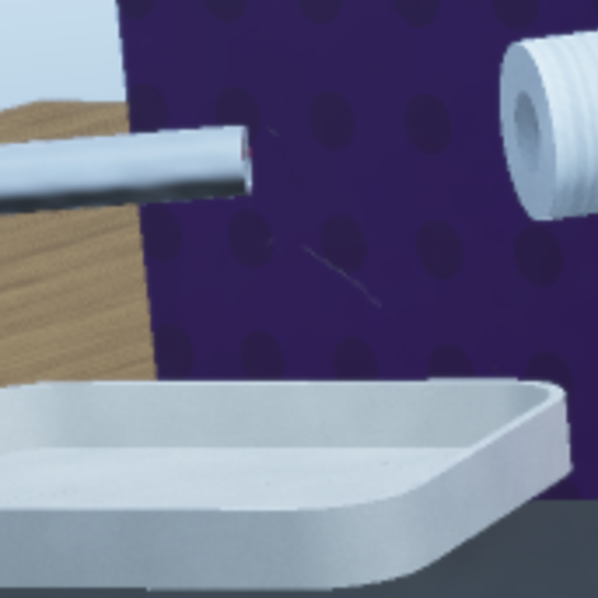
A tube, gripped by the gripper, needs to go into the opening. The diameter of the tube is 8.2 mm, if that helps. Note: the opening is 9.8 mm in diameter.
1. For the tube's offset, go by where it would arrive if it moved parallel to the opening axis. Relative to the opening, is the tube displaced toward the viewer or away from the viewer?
Toward the viewer

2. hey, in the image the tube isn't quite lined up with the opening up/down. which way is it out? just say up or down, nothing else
up

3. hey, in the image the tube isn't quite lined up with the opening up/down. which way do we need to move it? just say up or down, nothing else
down

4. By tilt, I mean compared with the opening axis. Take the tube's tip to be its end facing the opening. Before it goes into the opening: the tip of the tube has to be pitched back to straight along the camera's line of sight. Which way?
Away from the lens

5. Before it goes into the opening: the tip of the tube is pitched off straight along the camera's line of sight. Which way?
Toward the lens

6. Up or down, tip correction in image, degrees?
Up 3°

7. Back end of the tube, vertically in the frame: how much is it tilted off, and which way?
3°, up
